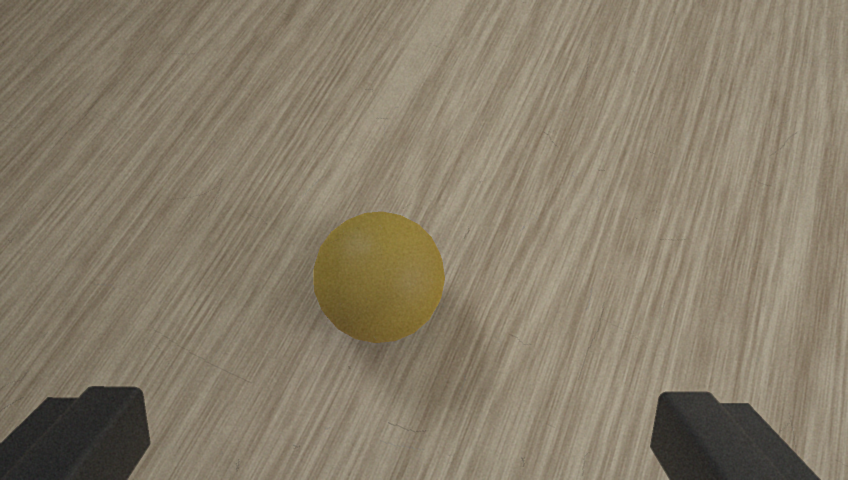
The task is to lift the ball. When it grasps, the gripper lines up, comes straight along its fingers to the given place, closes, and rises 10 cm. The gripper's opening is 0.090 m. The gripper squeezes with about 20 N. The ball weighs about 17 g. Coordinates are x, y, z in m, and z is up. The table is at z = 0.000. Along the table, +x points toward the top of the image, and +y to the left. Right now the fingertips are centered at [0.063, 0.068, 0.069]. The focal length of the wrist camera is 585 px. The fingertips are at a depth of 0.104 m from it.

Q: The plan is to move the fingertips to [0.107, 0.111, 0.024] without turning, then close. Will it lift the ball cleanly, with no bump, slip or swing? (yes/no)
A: no

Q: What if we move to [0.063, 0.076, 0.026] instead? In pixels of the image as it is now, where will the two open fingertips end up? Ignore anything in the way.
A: [184, 447] and [555, 450]

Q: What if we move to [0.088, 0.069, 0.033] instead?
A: [219, 339] and [577, 343]
